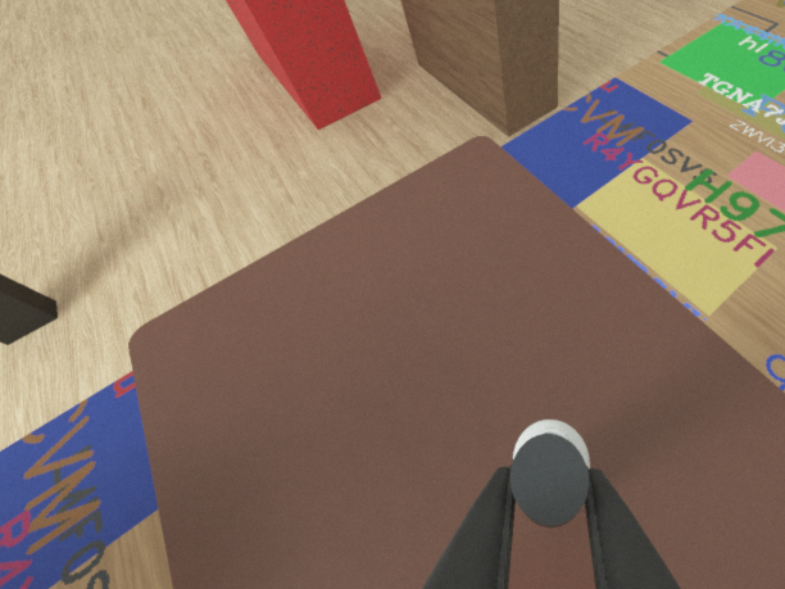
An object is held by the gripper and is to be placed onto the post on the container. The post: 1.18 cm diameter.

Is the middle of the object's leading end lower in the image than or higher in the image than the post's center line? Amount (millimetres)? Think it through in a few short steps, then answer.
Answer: Bottom at [549, 485], post at [551, 452]
Gap along the axis ≈ 1.2 mm
Pushed straight on, it lands at [549, 485]
Its miss has a component of 32.9 px down in the image
Scale that way ≈ 4.64 px/mm
Offset = 32.9 / 4.64 = 7.1 mm
So: 7.1 mm lower
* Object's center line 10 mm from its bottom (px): [549, 480]
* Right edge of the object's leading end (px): [583, 485]
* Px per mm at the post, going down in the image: 4.5
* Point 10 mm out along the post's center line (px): [551, 445]
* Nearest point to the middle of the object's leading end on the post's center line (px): [551, 452]
